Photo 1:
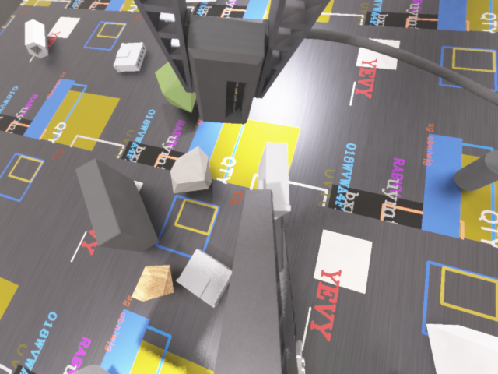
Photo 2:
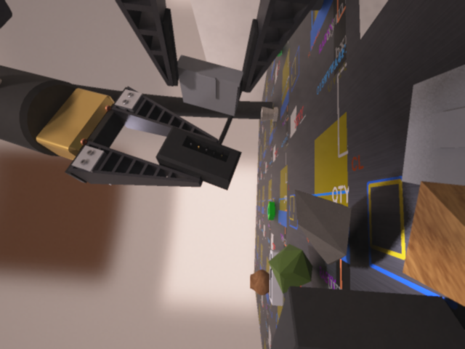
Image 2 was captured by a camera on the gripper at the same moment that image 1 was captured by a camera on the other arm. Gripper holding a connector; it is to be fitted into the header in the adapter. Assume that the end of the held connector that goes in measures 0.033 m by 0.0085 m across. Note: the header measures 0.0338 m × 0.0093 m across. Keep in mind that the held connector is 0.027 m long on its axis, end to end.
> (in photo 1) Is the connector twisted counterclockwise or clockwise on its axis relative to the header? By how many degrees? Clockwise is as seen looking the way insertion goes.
Counterclockwise, 4 degrees
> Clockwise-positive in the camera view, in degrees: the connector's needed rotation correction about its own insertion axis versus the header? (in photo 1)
4°
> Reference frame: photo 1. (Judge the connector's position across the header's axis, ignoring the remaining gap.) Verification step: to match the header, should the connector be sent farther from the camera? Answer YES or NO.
YES
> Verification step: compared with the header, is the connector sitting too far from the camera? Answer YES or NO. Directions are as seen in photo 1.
NO
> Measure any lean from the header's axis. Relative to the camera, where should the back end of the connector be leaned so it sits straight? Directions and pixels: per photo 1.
Away from the camera
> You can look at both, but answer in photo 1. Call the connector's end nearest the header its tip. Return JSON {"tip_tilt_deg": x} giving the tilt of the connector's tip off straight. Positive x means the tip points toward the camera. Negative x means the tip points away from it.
{"tip_tilt_deg": -3}
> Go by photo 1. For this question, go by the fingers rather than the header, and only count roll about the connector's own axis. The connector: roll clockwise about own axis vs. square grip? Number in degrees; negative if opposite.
16
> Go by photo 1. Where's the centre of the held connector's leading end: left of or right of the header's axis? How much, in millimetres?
Right, 17.1 mm
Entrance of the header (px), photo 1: [235, 103]
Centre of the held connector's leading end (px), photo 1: [270, 157]
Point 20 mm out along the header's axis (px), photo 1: [234, 142]
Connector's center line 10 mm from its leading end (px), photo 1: [270, 178]
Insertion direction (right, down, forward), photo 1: [0.02, -0.98, 0.17]
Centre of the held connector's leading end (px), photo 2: [210, 104]
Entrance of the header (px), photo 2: [206, 148]
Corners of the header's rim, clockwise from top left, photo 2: [187, 135], [230, 151], [226, 162], [181, 145]
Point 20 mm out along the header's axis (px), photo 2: [206, 133]
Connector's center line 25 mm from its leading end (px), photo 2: [209, 72]
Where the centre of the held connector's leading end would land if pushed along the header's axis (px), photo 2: [209, 128]
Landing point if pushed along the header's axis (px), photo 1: [270, 101]
